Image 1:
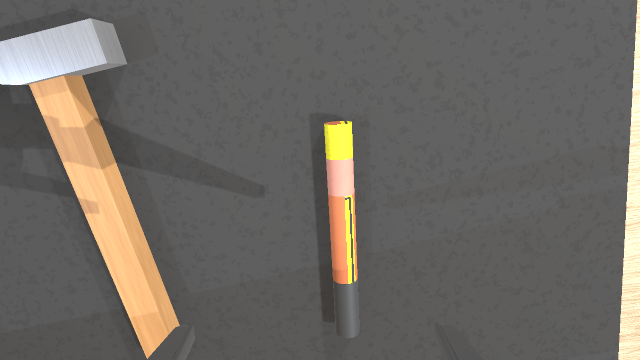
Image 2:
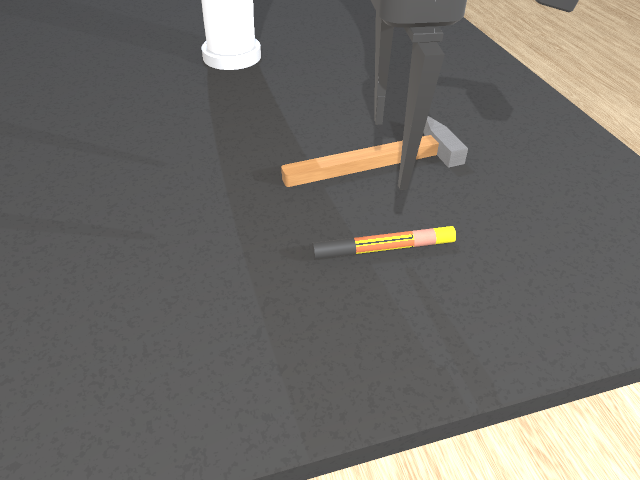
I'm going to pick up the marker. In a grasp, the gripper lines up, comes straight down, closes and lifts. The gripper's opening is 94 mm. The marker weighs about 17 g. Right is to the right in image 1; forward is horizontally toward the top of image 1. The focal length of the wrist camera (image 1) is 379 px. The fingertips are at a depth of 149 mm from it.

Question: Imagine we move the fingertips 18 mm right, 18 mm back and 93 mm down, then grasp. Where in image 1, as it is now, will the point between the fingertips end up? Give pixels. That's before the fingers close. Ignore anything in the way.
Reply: (343, 259)

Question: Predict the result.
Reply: It's held firmly, and lifts cleanly.

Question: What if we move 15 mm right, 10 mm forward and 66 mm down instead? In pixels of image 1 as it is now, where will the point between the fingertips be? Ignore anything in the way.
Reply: (341, 236)
